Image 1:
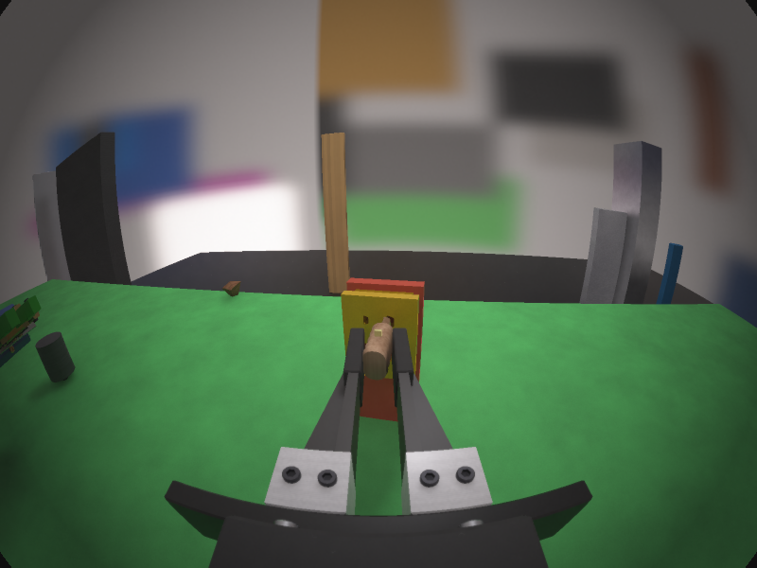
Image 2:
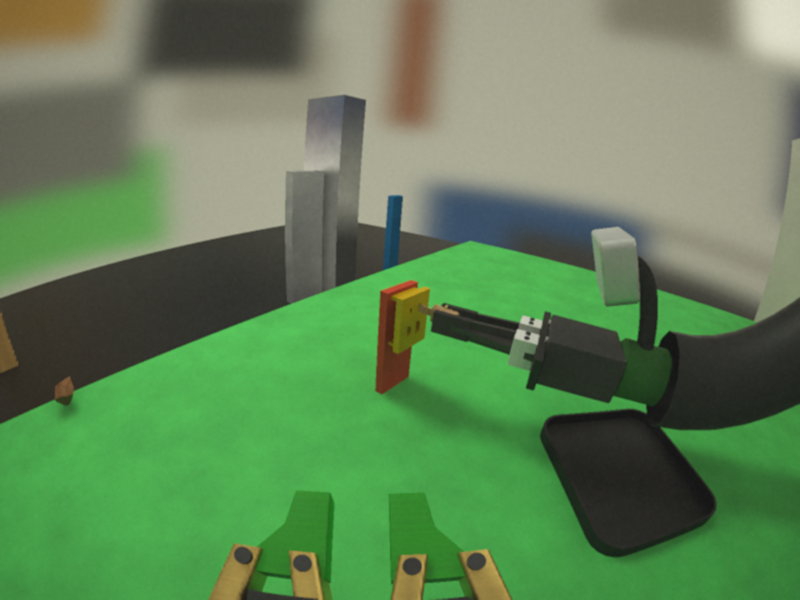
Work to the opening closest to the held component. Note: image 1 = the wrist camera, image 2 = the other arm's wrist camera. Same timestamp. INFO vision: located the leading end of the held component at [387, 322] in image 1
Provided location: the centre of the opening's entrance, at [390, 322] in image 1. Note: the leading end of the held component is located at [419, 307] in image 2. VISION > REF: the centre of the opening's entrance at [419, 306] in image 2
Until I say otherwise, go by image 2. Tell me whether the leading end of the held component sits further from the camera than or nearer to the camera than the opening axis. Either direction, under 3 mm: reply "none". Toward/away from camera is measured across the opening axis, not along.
none

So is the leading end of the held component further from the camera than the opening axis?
No

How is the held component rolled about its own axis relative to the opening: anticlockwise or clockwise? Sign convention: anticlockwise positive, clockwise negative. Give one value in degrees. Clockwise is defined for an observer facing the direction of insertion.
1
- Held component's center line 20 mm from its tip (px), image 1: [380, 346]
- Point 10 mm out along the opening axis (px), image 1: [386, 332]
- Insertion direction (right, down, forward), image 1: [0.22, -0.33, 0.92]
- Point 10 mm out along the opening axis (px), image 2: [429, 310]
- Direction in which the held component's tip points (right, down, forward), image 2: [-0.82, -0.33, 0.48]
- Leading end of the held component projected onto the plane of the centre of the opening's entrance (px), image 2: [418, 307]
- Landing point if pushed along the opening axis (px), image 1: [387, 321]

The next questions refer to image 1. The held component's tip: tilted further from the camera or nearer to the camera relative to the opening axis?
Nearer

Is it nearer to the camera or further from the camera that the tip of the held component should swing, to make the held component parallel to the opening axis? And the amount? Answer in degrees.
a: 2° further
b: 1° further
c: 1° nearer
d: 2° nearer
a
